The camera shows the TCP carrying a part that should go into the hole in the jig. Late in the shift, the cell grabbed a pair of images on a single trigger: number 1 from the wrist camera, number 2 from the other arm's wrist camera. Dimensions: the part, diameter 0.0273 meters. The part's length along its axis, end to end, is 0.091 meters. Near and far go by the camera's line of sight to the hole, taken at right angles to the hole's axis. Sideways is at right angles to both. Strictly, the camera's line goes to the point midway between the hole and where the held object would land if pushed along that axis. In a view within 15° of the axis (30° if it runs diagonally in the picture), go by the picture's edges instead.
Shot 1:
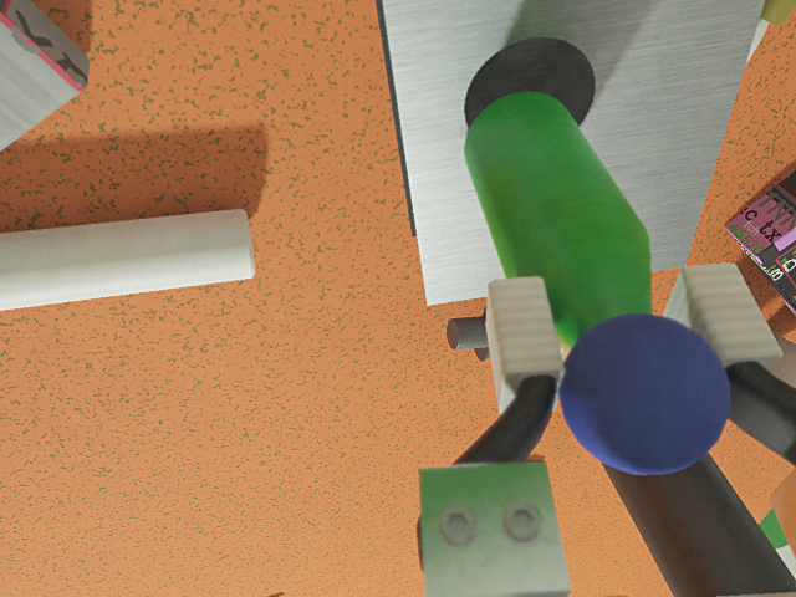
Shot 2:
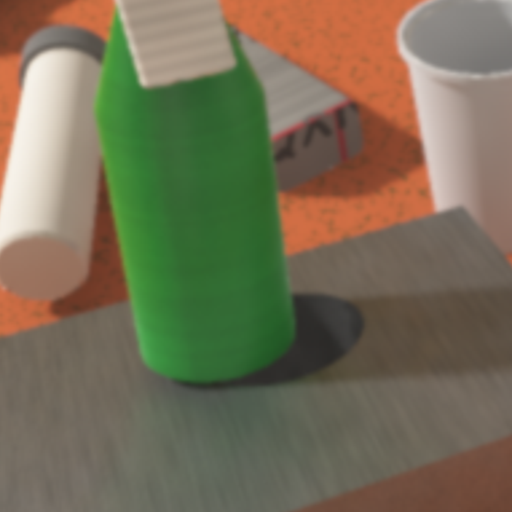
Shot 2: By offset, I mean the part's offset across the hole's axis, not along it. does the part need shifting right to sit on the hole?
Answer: yes
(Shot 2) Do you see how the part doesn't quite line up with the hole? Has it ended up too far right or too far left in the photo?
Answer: It's ended up too far left.
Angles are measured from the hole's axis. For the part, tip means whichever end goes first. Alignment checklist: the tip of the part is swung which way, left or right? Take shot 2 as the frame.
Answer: left
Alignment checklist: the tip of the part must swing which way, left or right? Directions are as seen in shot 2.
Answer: right
